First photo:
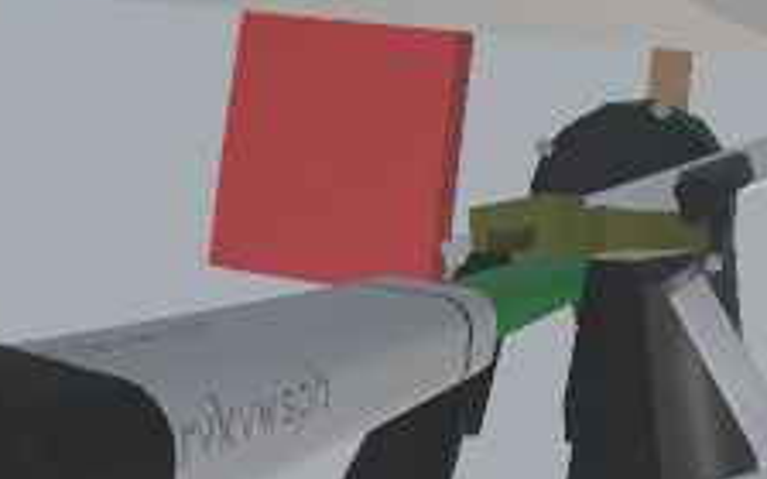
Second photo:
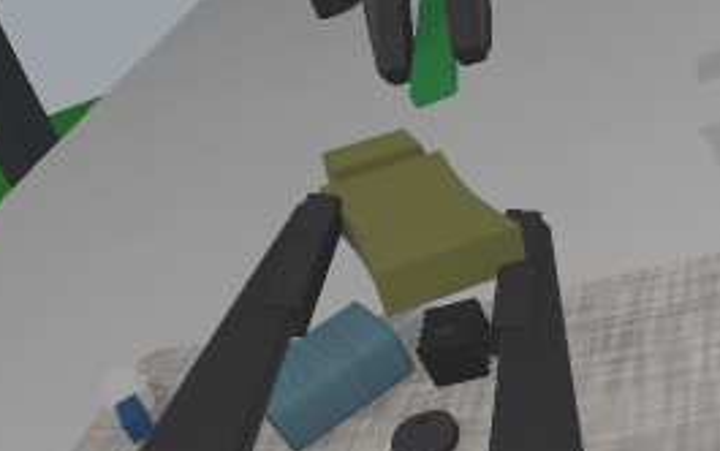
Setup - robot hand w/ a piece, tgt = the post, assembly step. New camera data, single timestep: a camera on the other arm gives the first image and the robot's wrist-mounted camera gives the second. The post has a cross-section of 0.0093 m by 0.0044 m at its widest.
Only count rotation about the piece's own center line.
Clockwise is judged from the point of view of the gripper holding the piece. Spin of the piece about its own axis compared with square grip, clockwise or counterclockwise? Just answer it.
counterclockwise
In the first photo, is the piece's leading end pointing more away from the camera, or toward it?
toward
